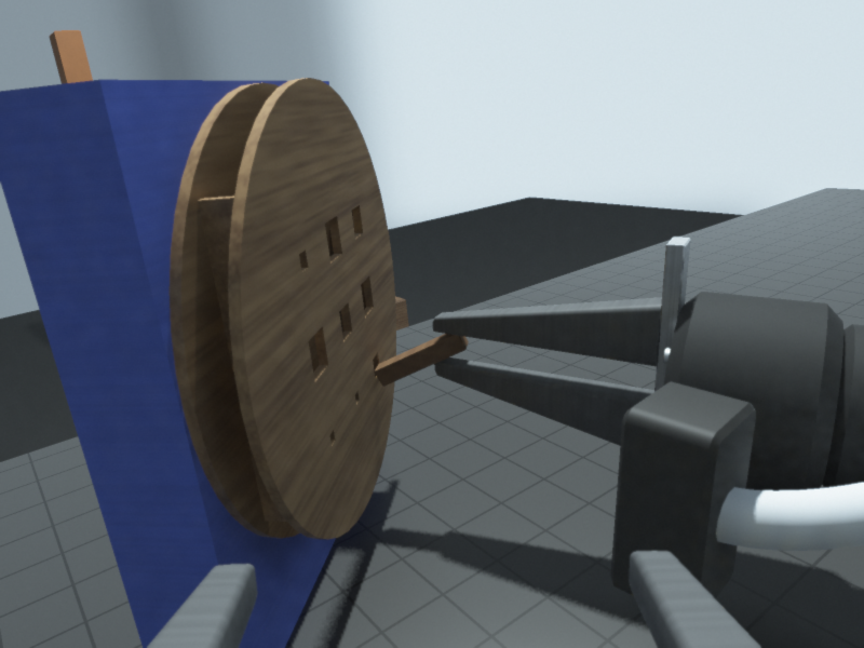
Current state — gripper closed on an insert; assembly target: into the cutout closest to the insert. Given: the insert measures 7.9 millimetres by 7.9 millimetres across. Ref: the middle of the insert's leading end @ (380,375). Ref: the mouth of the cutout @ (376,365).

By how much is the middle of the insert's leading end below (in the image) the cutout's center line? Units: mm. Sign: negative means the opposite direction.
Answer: 4

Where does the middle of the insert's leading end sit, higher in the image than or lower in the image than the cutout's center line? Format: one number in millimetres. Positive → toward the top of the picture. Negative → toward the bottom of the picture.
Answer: -4

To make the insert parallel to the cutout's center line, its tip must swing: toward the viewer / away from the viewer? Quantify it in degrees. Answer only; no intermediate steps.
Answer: toward, 10 deg

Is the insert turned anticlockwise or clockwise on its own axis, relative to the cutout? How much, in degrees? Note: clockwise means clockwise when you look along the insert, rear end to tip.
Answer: Hard to tell from this view: somewhere between 14 deg clockwise and 14 deg anticlockwise. A closer look or another angle would help.

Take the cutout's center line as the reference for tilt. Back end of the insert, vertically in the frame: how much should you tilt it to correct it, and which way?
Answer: 21°, down

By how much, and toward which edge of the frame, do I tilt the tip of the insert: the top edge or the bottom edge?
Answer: 21° toward the top edge

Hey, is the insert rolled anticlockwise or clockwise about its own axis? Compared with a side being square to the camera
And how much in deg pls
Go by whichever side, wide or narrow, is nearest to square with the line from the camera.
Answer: Unclear from this view: somewhere between 9 deg clockwise and 19 deg anticlockwise. I'd look again from closer, or from another side.

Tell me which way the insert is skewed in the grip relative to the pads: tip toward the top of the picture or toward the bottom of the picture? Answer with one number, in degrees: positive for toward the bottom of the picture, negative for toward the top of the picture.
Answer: 26

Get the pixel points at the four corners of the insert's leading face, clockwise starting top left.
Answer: (378,365), (386,378), (382,385), (374,372)

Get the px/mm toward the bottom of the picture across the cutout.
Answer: 2.3

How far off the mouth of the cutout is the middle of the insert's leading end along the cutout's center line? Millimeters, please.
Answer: 2 mm

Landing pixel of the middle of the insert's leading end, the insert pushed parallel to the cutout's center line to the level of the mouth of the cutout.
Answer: (376,375)

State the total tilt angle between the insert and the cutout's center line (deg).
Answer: 23 deg

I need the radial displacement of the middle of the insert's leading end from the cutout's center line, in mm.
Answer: 4 mm
